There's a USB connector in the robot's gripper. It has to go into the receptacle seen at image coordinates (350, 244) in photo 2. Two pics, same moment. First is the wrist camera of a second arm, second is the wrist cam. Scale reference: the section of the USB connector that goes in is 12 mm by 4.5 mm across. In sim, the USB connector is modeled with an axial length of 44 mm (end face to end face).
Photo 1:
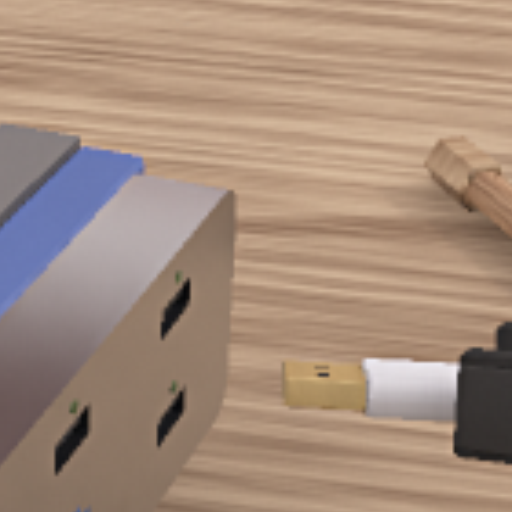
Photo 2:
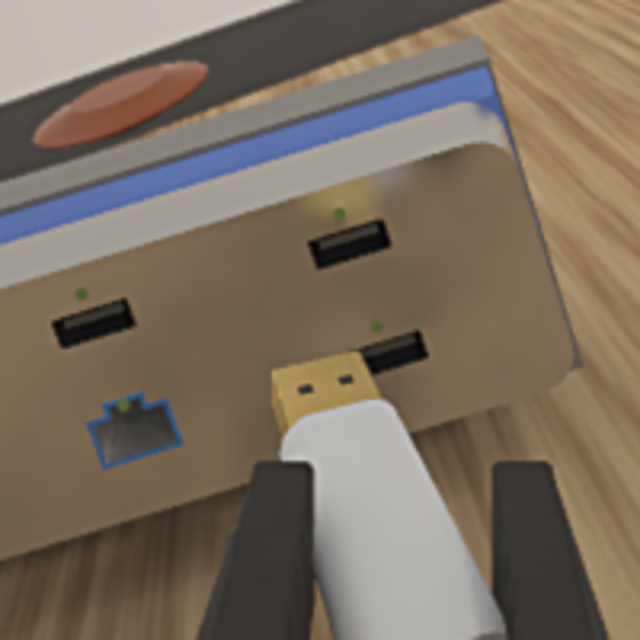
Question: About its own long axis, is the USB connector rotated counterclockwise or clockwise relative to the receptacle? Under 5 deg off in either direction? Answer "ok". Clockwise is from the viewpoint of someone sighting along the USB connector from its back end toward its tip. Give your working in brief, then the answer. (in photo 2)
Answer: Across its tip, its midline runs from (271, 386) to (358, 365)
Matched to the receptacle, that would run from (273, 399) to (356, 353)
So it's rolled about 17° clockwise
Answer: clockwise
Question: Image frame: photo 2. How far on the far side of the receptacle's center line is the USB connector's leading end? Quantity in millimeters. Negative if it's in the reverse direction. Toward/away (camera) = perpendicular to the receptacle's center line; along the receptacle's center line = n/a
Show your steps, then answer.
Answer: Photo 2: tip at (315, 375), receptacle at (350, 244)
Photo 1: tip at (283, 383), receptacle at (175, 308)
Let g be the gap along the axis, d the offset away from photo 2's camera, and s the offset to the right in photo 2
s ≈ -3.4 mm
In photo 2 it looks 16.2 mm out along the axis: 0.51 g + 0.86 d + 0.02 s = 16.2
In photo 1 it looks 18.0 mm out along the axis: 0.96 g + 0.04 d + 0.28 s = 18.0
Solving: g = 19.4 mm, d = 7.4 mm
Answer: 7.4
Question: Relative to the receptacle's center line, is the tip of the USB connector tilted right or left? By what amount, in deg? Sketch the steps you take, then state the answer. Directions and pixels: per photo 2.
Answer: Tip at (315, 375)
30 mm back along its center line: (387, 553)
If it were straight, that would be at (292, 595)
The difference has a component of 91.7 px right
At about 10.07 px/mm, that's 91.7 / 10.07 = 9.1 mm
Its back end leans asin(9.1 / 30) = 18° that way, so its tip points left
Answer: 18 deg left
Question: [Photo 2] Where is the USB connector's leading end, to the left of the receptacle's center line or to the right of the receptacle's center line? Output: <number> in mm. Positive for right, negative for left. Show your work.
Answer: Tip at (315, 375), receptacle at (350, 244)
Gap along the axis ≈ 19.5 mm
Pushed straight in, it lands at (324, 287)
Its miss has a component of 21.8 px left
Scale that way ≈ 6.33 px/mm
Offset = 21.8 / 6.33 = 3.4 mm
Answer: -3.4
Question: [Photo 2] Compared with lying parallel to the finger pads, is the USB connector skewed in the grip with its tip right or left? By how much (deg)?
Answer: 20 deg left
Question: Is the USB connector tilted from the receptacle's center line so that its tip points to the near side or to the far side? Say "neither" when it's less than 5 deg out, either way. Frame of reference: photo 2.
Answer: far side
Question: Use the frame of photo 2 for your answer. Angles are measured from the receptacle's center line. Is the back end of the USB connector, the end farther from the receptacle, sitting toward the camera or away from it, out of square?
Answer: Toward the camera
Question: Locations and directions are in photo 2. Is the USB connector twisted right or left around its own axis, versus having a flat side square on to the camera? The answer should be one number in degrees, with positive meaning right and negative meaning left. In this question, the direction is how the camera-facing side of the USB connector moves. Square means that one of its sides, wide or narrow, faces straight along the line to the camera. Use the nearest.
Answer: 20
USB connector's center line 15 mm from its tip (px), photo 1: (384, 388)
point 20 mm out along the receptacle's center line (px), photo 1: (300, 333)
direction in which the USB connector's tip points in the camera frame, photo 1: [-0.99, -0.05, 0.13]
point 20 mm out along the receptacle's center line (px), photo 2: (345, 328)
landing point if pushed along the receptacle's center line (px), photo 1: (161, 356)
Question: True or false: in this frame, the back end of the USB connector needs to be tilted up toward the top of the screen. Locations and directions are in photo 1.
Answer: False
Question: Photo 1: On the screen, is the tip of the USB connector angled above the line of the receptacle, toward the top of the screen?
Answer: No
